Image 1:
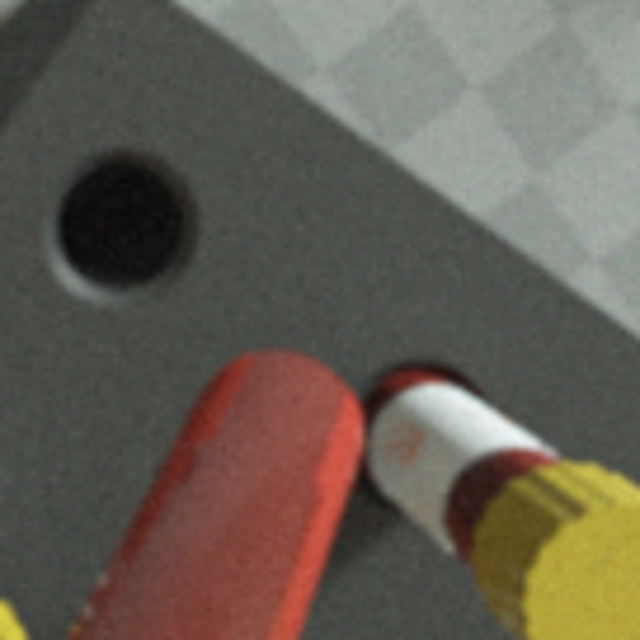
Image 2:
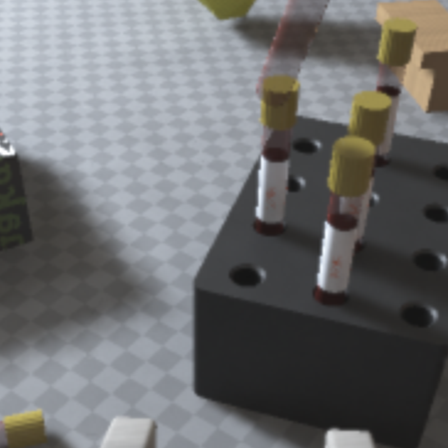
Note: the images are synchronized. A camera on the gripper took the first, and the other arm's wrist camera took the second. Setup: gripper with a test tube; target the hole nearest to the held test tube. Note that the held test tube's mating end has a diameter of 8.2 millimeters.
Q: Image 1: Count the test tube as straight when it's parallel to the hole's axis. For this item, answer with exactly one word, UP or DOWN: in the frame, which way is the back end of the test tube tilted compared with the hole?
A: DOWN

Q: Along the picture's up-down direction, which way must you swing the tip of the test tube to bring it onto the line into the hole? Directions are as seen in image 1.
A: Downward

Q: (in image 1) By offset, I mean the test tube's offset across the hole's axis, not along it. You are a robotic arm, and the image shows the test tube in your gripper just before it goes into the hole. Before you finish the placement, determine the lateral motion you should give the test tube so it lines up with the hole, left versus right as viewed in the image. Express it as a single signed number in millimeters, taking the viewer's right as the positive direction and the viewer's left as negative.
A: -0.9 mm

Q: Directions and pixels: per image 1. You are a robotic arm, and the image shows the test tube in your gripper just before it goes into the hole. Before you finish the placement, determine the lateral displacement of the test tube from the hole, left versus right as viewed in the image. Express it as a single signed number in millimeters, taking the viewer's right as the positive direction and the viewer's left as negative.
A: +0.9 mm

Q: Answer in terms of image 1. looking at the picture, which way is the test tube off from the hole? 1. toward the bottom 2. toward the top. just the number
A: 1

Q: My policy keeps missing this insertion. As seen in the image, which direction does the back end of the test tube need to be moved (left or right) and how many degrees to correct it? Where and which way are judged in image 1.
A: Right, 17 degrees

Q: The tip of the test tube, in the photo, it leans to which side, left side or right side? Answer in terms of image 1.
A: right
